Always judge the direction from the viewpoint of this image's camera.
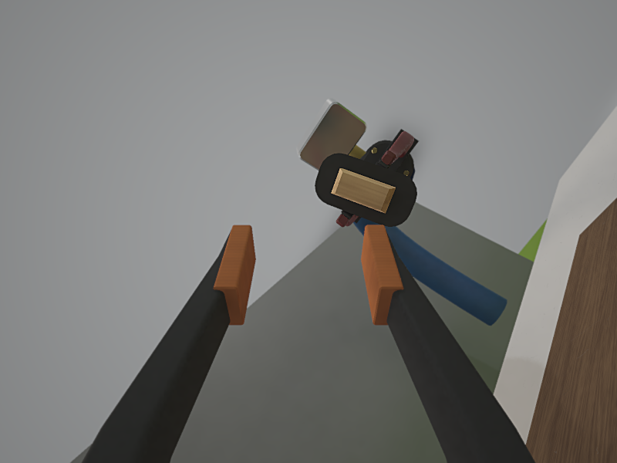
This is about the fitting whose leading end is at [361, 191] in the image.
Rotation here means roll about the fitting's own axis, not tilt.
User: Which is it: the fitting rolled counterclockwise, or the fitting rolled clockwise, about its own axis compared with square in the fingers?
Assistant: counterclockwise
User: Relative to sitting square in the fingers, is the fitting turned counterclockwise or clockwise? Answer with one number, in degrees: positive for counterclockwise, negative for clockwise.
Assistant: 15.8
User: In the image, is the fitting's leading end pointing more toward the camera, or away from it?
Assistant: toward
